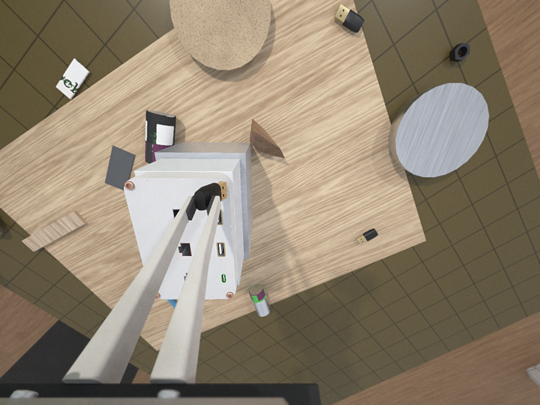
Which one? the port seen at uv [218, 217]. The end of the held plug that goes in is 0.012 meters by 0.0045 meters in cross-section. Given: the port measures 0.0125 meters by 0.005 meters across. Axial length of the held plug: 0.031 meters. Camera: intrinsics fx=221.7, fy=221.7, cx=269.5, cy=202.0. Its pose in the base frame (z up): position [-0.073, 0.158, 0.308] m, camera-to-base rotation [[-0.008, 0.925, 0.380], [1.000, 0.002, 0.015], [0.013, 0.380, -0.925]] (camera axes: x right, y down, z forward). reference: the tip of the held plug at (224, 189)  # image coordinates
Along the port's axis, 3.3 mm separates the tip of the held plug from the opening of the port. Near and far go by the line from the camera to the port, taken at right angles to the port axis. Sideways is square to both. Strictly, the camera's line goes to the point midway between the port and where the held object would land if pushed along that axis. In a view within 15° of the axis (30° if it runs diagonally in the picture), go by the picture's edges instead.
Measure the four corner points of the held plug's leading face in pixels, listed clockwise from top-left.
(220, 181), (226, 181), (227, 197), (221, 197)
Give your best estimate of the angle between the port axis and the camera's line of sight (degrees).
29
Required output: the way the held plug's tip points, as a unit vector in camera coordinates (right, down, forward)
[0.27, -0.27, 0.92]
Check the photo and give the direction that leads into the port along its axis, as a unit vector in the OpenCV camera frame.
[-0.01, -0.38, 0.92]
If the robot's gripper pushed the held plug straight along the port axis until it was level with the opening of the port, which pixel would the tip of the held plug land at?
(224, 188)
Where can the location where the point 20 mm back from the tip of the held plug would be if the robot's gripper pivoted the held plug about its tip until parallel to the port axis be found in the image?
(218, 199)
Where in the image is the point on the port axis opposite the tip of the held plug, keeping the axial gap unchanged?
(217, 218)
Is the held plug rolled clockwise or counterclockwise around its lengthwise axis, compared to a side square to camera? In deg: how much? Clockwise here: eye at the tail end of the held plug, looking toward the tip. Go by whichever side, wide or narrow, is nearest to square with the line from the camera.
26 degrees clockwise
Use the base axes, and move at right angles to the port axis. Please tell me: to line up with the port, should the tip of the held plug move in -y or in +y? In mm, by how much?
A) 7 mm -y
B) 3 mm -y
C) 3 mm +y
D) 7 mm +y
A
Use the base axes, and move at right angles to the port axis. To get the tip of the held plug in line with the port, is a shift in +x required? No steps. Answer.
yes
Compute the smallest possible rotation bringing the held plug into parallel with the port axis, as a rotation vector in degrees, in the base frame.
[-17, 6, 0]
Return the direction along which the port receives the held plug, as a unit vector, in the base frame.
[0.00, 0.00, -1.00]
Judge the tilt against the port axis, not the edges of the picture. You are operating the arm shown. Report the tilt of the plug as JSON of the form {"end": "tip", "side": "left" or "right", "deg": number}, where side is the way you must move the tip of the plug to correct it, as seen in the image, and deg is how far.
{"end": "tip", "side": "left", "deg": 18}
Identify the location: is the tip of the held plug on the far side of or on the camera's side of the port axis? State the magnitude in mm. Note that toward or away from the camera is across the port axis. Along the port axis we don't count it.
24 mm to the camera's side
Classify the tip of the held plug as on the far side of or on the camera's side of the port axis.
camera's side
